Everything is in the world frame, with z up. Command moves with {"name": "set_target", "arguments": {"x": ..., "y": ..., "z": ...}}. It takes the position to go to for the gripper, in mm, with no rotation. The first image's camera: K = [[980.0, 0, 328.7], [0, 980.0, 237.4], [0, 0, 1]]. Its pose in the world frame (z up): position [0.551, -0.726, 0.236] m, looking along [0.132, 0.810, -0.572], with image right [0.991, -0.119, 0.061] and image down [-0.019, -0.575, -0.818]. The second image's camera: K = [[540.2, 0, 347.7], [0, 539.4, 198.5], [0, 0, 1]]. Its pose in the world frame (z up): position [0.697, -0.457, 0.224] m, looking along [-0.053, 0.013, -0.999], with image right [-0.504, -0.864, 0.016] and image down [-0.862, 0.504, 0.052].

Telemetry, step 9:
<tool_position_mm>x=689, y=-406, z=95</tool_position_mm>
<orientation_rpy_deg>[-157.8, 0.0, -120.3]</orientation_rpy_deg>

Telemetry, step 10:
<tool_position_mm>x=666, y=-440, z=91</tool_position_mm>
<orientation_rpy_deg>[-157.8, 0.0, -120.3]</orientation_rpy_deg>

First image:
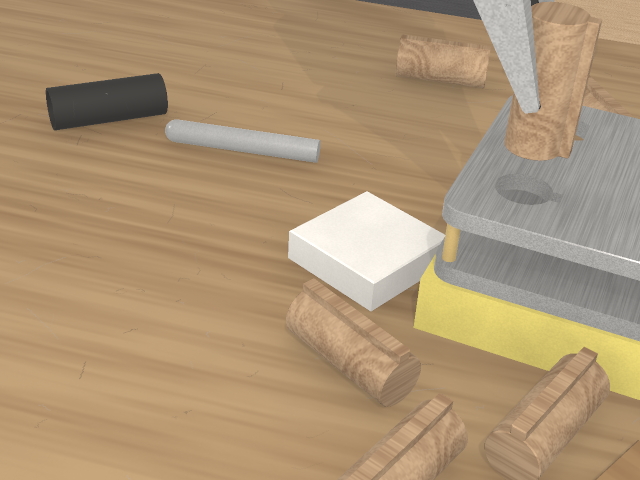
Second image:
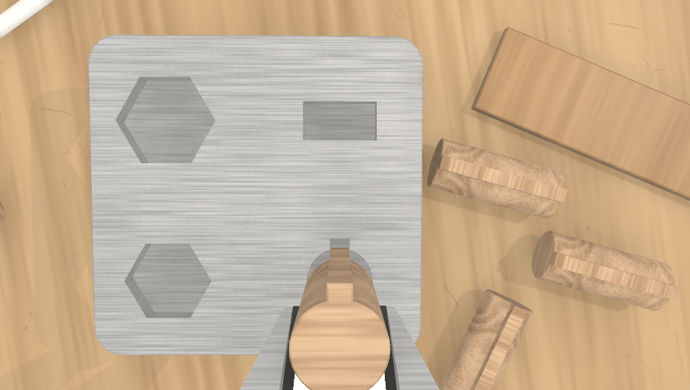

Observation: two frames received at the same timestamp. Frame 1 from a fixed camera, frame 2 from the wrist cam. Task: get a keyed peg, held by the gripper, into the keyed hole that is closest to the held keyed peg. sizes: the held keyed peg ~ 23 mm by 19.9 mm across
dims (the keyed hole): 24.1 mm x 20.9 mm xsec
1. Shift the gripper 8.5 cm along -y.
{"name": "set_target", "arguments": {"x": 666, "y": -525, "z": 91}}

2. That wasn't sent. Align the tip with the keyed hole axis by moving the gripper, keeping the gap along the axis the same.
{"name": "set_target", "arguments": {"x": 666, "y": -440, "z": 91}}
